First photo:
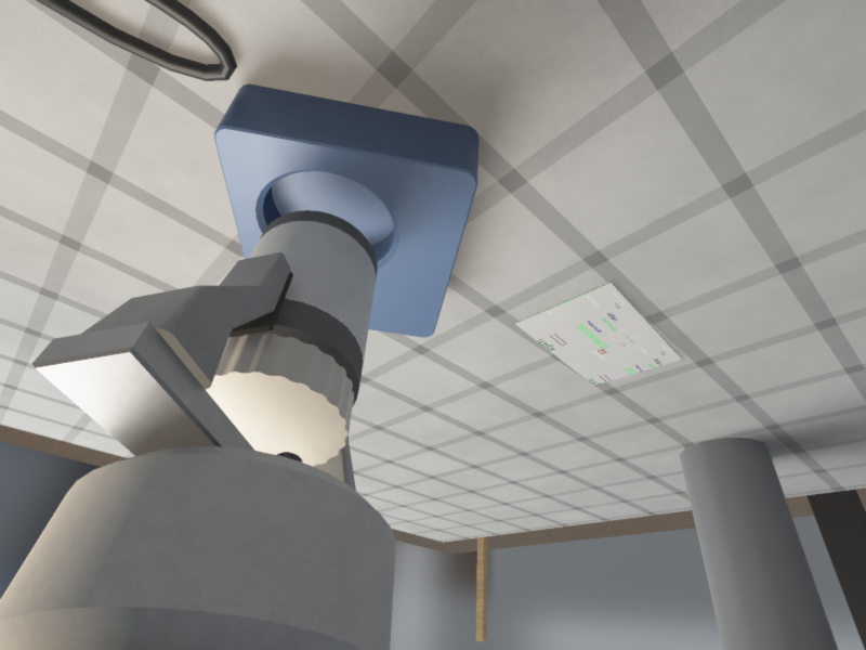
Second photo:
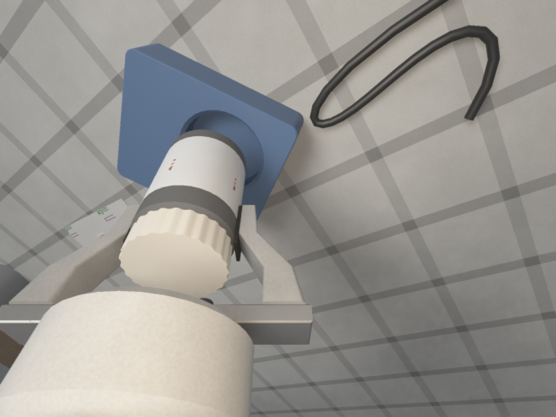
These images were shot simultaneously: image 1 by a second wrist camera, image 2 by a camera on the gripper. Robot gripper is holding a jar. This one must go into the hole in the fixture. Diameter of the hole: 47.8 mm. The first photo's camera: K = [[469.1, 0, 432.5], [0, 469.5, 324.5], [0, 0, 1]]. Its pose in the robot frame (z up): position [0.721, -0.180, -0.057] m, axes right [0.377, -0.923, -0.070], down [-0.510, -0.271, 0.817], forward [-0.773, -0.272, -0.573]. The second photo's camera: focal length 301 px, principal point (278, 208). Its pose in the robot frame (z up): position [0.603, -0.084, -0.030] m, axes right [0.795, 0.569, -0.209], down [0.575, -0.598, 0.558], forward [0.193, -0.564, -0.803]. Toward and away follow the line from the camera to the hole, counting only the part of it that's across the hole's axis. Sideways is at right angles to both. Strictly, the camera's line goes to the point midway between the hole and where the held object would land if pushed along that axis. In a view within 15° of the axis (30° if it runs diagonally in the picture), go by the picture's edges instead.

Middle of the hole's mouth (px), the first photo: (328, 230)
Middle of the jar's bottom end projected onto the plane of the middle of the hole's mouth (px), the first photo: (326, 233)

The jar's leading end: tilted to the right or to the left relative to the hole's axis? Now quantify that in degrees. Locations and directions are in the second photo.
Left, 14°

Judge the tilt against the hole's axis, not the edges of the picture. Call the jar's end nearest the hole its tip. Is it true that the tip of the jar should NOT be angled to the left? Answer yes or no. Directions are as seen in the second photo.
yes
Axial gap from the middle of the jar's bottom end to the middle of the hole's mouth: 13.3 mm
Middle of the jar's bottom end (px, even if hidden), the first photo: (319, 260)
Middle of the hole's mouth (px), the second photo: (220, 155)
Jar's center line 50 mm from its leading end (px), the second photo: (187, 228)
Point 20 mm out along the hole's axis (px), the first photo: (317, 271)
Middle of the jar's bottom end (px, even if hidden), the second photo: (208, 162)
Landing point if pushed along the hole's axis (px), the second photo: (217, 152)
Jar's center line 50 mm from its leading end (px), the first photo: (286, 364)
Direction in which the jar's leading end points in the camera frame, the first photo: [0.00, -0.66, 0.75]
